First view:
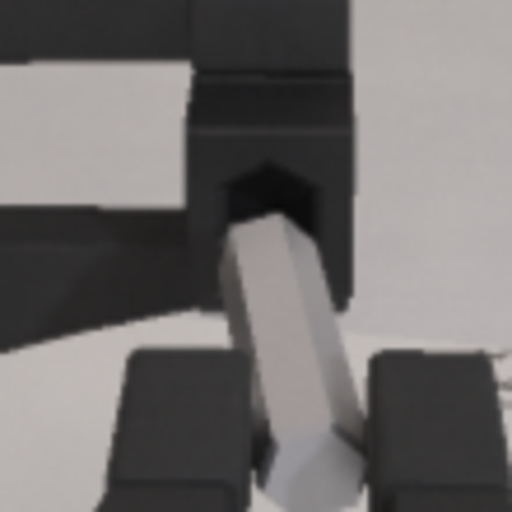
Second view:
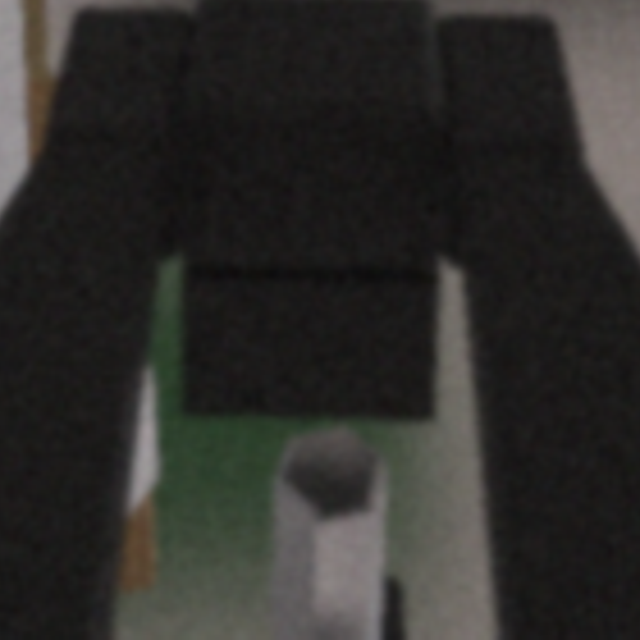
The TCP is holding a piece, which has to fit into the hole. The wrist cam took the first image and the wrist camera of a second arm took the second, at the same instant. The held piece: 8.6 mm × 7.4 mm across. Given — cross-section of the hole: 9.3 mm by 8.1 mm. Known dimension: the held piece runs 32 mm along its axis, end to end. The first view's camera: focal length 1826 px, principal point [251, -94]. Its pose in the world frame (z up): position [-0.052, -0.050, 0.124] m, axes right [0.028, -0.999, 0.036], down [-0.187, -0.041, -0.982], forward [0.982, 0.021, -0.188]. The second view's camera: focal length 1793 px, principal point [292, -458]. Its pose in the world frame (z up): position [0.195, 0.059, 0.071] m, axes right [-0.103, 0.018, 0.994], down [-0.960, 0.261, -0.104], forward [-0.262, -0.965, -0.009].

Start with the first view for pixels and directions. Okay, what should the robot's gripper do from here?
Tilt the piece's back end 8° to the left, pivoting on its tip. Roll it 16° anticlockwise, as seen from its back end. Shift the piece 1.7 mm away from the viewer. Then push it straight in.
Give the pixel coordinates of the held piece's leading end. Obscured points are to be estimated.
[265, 254]
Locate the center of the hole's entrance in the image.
[269, 216]
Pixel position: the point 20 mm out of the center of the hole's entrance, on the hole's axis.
[263, 329]
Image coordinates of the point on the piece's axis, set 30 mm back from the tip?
[312, 459]
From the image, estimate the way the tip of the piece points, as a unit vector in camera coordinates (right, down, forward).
[-0.10, -0.30, 0.95]
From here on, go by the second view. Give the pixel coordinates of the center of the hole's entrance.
[309, 344]
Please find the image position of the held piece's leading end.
[331, 468]
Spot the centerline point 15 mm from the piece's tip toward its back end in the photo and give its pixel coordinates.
[327, 610]
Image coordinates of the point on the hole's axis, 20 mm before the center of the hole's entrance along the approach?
[305, 572]
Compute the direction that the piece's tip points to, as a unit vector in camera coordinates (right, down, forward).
[0.01, -0.92, -0.39]
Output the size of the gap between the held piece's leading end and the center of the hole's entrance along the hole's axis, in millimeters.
10.6 mm
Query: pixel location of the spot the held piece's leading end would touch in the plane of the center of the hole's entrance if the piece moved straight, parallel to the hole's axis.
[333, 345]
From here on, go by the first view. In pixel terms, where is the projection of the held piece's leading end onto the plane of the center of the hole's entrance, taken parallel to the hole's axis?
[268, 199]
